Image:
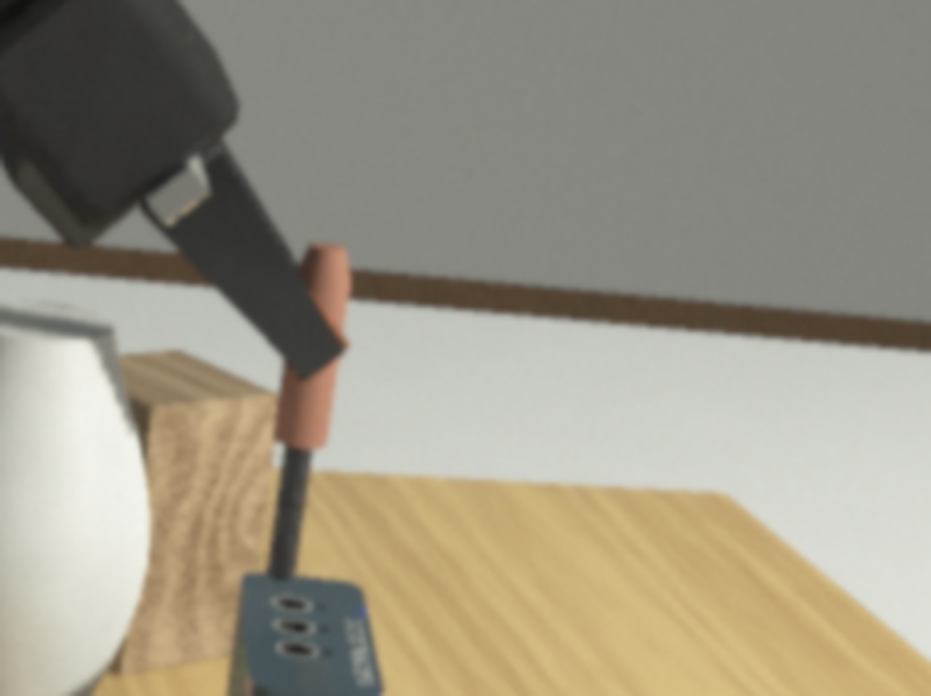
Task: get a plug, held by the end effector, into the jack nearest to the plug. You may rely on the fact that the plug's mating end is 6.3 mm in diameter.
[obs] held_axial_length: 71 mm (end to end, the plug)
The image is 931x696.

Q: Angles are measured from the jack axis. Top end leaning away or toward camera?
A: away
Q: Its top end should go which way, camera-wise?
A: Toward the camera.
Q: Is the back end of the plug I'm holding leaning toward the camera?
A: No.
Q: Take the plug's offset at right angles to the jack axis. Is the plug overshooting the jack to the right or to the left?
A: left
